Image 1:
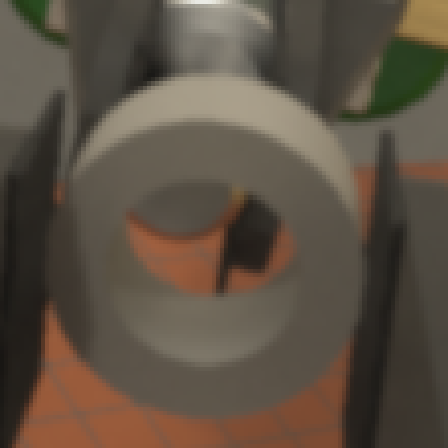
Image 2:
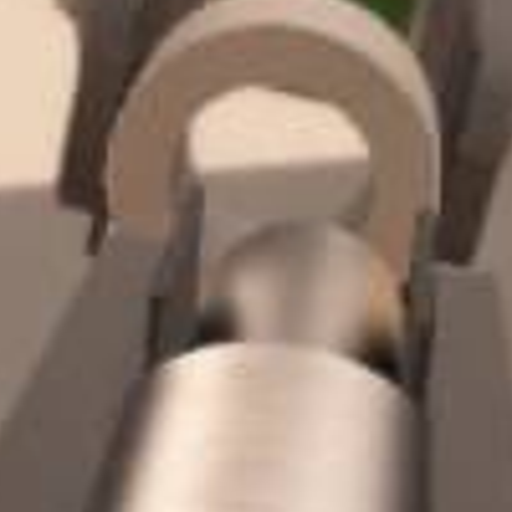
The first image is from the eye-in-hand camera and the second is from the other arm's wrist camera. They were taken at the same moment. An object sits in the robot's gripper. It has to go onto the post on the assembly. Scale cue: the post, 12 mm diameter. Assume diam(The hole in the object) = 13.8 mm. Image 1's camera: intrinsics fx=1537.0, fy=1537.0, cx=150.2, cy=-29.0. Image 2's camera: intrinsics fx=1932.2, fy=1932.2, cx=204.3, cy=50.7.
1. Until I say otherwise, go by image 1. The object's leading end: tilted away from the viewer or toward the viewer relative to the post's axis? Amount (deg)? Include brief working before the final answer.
Leading end at (213, 213)
10 mm back along its center line: (204, 266)
If it were straight, that would be at (204, 266)
The difference has a component of 0.0 px toward the viewer
At about 13.09 px/mm, that's 0.0 / 13.09 = 0.0 mm
Its tail end leans asin(0.0 / 10) = 0° that way
Answer: 0°
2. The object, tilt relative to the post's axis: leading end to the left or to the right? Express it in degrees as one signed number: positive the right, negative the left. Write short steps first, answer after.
Leading end at (213, 213)
10 mm back along its center line: (204, 266)
If it were straight, that would be at (204, 266)
The difference has a component of 0.0 px to the left
At about 14.15 px/mm, that's 0.0 / 14.15 = 0.0 mm
Its tail end leans asin(0.0 / 10) = 0° that way
Answer: 0
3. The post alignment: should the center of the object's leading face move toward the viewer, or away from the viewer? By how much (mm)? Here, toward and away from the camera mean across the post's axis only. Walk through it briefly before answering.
Image 1: leading end at (213, 213), post at (177, 182)
Image 2: leading end at (271, 185), post at (303, 307)
Let g be the gap along the axis, d the offset away from image 1's camera, and s the offset to the right in image 1
s ≈ 3.4 mm
In image 1 it looks 1.6 mm out along the axis: 0.36 g + 0.93 d - 0.03 s = 1.6
In image 2 it looks 7.6 mm out along the axis: 0.37 g - 0.93 d - 0.01 s = 7.6
Solving: g = 12.8 mm, d = -3.1 mm
Answer: 3.1 mm away
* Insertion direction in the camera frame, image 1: [0.11, -0.22, 0.97]
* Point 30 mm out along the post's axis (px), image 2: (326, 162)
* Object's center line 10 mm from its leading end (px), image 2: (281, 143)
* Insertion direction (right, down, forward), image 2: [-0.11, 0.24, -0.97]
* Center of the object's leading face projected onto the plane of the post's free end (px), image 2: (255, 250)
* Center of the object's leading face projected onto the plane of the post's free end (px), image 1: (223, 157)
